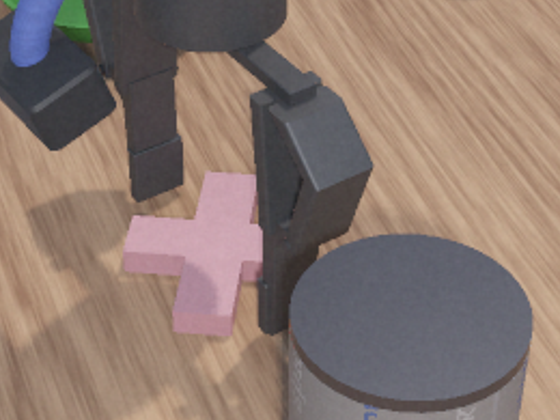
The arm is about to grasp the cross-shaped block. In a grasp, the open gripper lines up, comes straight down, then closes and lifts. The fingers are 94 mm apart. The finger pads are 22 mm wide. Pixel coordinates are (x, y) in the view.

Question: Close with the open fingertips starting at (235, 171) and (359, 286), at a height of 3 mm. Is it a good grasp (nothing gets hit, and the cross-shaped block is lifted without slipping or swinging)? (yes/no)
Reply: no
